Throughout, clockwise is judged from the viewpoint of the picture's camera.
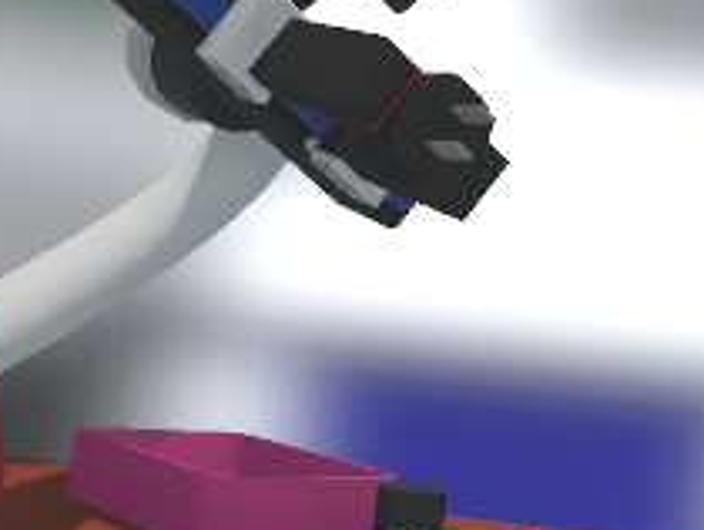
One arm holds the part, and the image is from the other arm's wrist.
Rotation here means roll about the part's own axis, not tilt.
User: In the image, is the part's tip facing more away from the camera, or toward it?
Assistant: Toward
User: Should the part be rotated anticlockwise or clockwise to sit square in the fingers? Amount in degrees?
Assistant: 0°
